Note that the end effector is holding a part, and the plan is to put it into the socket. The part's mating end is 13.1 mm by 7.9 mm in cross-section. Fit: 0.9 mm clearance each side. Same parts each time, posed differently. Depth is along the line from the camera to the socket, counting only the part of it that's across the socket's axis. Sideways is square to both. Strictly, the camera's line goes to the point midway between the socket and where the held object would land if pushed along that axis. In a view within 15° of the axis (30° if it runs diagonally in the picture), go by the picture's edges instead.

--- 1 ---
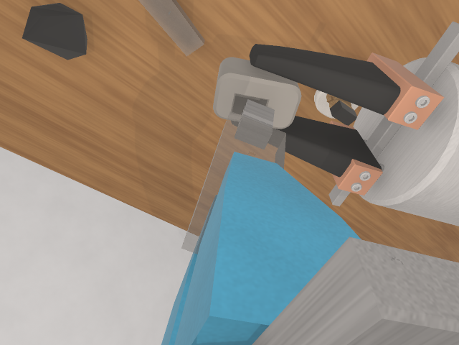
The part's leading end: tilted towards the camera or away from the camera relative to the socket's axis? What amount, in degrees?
Away, 4°
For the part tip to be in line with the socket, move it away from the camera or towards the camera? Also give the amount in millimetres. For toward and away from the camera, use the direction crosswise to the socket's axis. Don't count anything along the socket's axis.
Towards, 1.2 mm
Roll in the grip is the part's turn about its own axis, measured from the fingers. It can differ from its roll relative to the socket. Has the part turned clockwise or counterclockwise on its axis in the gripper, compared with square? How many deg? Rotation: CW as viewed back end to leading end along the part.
0°
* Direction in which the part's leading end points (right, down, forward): [0.17, -0.56, 0.81]

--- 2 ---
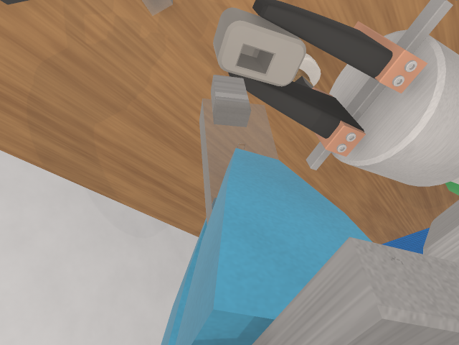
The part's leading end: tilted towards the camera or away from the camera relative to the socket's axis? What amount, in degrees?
Towards, 4°
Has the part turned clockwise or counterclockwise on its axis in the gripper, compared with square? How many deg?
Counterclockwise, 9°
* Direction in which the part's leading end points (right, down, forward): [-0.08, -0.72, 0.69]

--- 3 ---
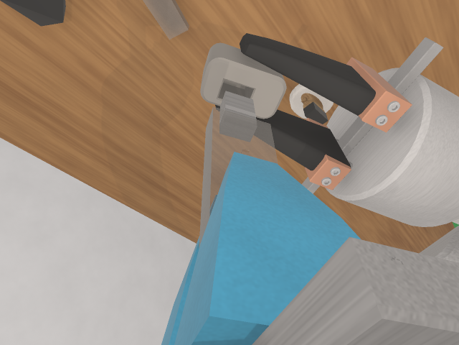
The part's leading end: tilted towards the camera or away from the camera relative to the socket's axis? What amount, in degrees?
0°
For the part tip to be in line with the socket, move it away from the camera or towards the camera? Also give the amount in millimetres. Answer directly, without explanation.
0.0 mm
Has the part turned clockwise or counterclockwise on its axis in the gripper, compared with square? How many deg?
0°
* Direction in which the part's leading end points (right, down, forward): [0.00, -0.62, 0.78]

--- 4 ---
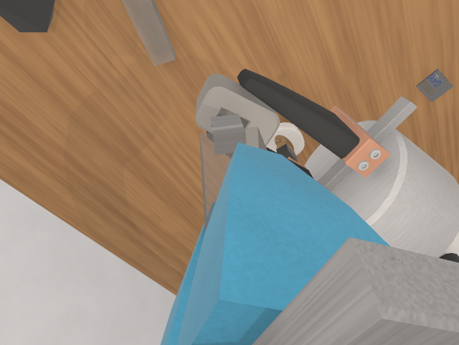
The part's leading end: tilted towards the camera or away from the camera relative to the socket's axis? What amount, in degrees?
Away, 2°
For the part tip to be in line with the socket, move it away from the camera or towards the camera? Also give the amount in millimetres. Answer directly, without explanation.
Away, 1.7 mm
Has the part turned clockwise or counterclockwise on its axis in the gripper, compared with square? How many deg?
Counterclockwise, 24°
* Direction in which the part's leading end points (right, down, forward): [-0.08, -0.50, 0.87]
